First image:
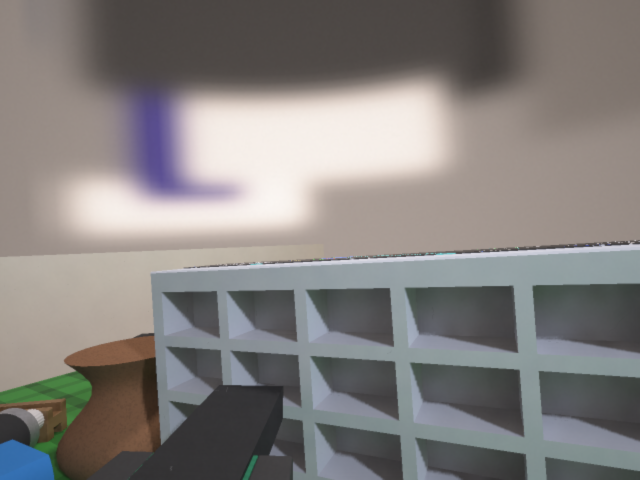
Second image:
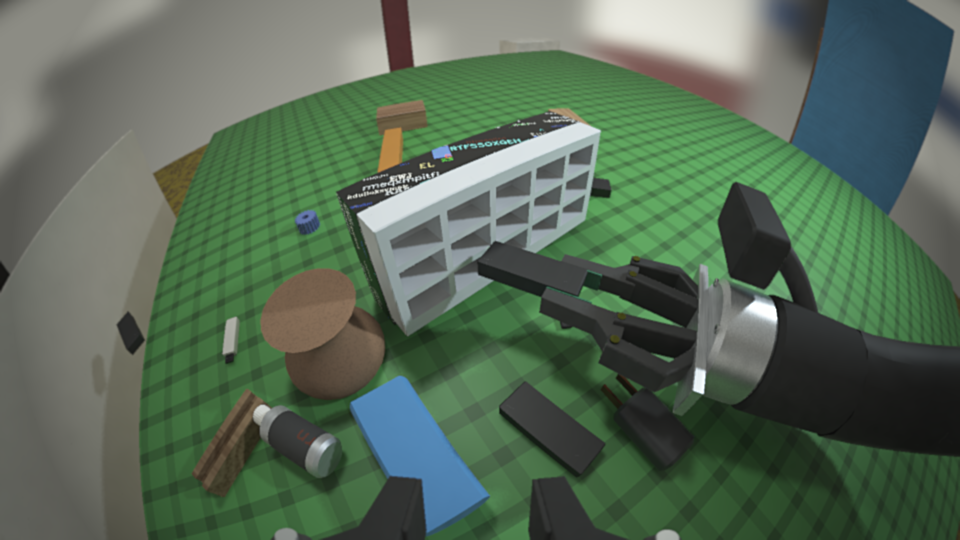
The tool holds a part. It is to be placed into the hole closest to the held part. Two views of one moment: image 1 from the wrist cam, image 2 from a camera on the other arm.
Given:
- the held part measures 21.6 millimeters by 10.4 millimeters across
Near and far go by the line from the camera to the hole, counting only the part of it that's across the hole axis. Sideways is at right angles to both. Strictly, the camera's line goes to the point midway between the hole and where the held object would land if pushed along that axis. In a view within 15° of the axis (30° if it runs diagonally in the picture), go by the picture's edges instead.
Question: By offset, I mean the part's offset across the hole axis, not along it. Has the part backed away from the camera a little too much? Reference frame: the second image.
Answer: Yes
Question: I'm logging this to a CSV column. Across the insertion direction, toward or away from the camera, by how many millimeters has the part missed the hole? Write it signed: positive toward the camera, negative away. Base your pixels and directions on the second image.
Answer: -4
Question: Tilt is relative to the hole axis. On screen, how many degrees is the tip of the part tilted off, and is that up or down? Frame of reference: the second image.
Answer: 18°, down
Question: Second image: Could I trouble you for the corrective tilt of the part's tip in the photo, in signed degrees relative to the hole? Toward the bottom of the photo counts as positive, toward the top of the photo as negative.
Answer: -18°
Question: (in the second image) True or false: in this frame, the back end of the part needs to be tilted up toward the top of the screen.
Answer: False
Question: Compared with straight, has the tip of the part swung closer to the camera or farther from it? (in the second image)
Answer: closer
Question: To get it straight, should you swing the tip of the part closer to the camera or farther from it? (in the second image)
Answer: farther
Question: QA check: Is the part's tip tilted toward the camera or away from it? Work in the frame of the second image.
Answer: The tip is tilted 12° toward the camera.
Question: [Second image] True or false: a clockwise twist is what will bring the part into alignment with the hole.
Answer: False
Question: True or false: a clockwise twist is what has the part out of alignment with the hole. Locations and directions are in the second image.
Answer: True
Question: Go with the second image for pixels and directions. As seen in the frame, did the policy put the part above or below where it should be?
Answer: Below
